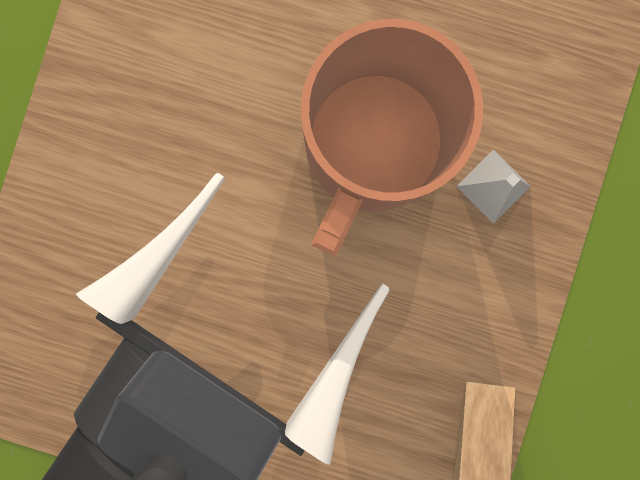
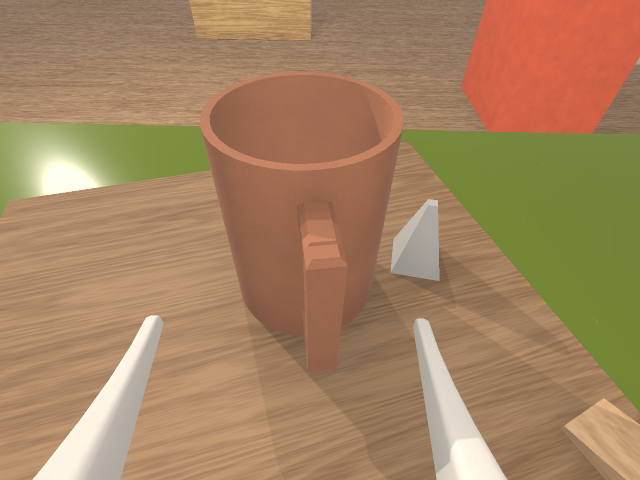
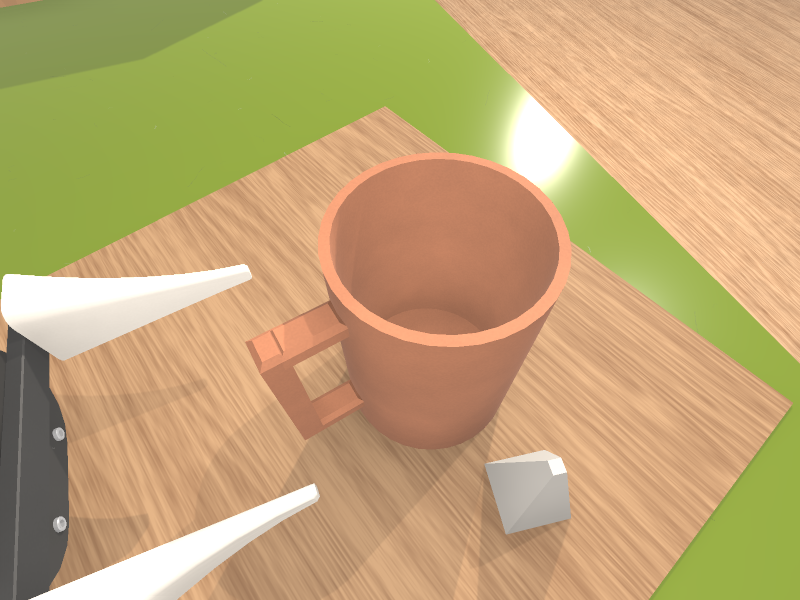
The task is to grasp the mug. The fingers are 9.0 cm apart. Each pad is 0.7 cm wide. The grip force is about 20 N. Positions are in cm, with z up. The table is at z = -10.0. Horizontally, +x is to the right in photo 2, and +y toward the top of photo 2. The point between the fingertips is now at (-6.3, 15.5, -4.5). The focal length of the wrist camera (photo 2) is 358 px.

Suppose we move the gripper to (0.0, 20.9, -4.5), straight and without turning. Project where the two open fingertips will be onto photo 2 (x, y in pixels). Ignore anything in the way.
(333, 217) and (527, 220)

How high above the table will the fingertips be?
5.5 cm

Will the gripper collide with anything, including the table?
Yes.
